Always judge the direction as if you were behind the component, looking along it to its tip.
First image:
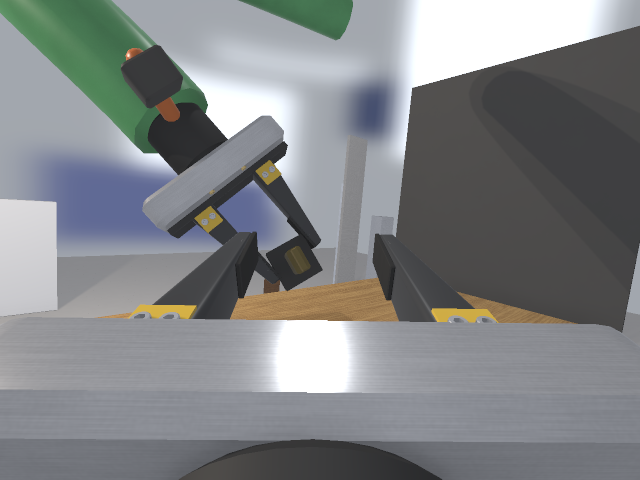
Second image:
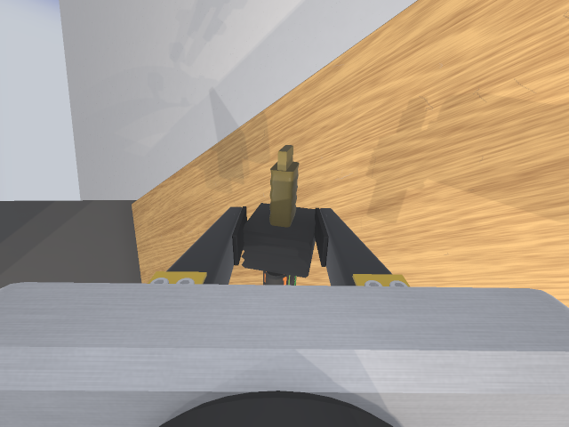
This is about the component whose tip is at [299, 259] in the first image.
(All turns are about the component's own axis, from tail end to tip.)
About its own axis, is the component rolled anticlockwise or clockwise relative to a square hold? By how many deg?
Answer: Anticlockwise, 12.0°
